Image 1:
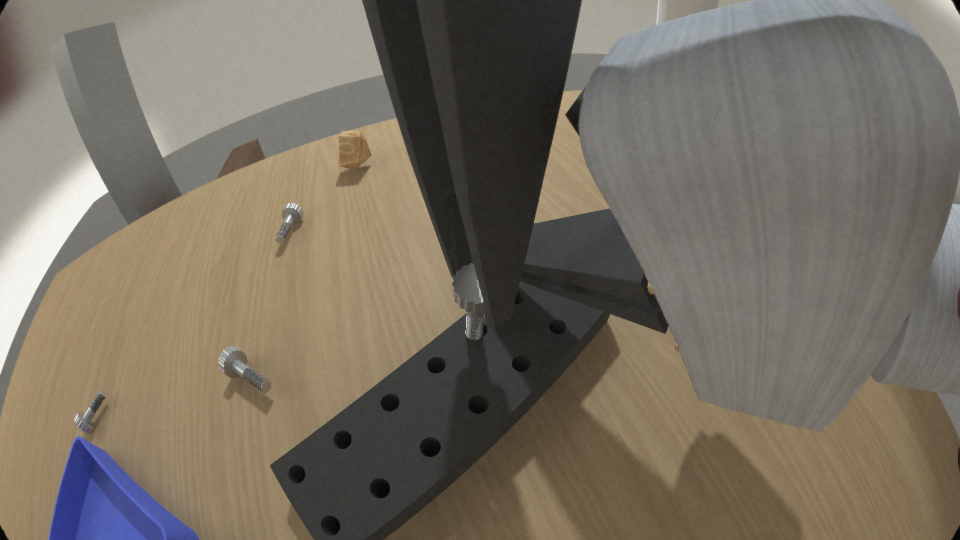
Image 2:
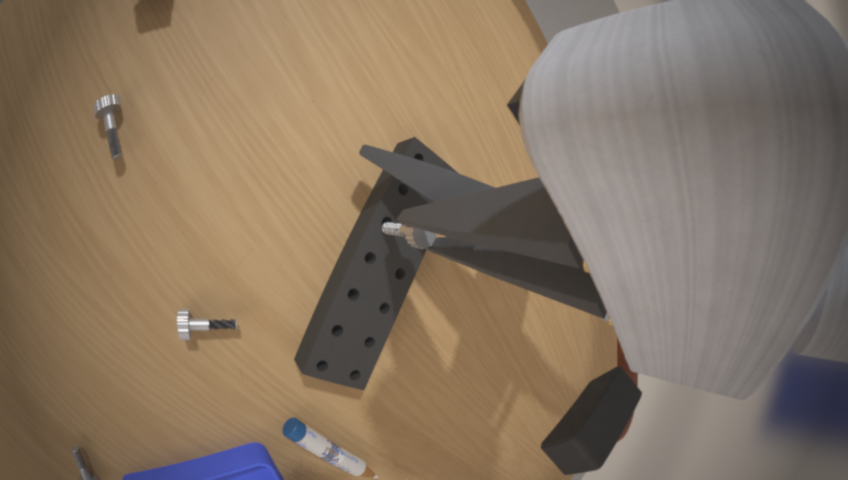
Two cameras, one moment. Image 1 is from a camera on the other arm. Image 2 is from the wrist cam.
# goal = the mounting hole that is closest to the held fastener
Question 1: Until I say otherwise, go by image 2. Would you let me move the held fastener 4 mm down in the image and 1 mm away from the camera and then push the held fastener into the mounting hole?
Not yet. That move goes the wrong way. Tilt the held fastener's tail end 6.3° toward the camera, pivoting on its tip. Shift the held fastener 4 mm up in the image and 1 mm away from the camera. Then push it straight in.
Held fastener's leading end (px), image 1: (474, 333)
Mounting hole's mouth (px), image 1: (478, 329)
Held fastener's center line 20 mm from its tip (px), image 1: (475, 309)
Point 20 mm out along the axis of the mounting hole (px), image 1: (476, 303)
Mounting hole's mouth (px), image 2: (387, 222)
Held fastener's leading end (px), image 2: (387, 228)
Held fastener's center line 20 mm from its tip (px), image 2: (405, 230)
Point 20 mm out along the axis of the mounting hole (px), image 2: (402, 223)
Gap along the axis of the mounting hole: 2 mm
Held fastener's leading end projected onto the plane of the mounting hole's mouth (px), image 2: (385, 228)
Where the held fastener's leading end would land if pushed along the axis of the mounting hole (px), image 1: (474, 335)
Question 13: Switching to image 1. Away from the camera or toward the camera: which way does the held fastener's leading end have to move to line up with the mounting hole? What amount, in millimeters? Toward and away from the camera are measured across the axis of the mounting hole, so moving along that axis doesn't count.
3 mm away
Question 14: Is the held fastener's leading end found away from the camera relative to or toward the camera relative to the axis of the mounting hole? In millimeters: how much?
3 mm toward
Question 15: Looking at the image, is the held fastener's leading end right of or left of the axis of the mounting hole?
Left
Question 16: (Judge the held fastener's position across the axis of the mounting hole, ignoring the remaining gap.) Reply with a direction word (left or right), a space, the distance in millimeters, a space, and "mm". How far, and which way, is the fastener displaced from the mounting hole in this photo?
left 2 mm
